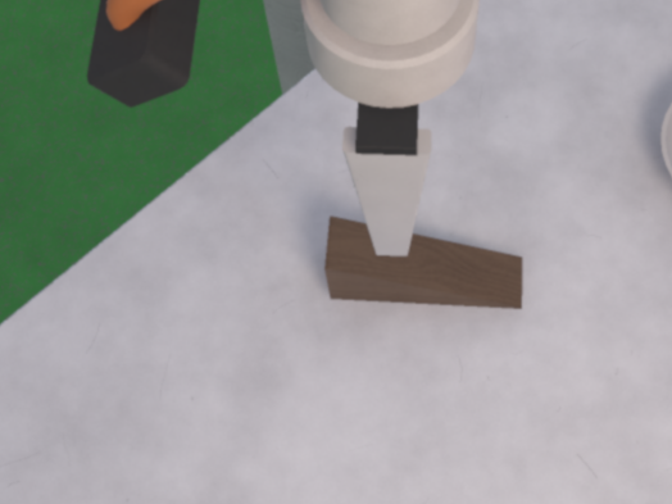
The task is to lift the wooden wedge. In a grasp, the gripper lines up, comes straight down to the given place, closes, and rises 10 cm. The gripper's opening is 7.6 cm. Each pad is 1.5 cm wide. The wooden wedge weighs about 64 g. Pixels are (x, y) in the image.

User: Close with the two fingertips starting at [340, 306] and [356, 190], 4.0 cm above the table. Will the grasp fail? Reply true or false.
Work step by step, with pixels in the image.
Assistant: Way in: clear.
The fingers overlap it by 0.7 cm from their tips.
Width at the pads: 3.3 cm
Once gripped, the pads press on it head-on.
Weight: about 64 g
Center of mass: [398, 267], 3.0 cm horizontally from the middle of where it's gripped
The pads can hold that.
Answer: false
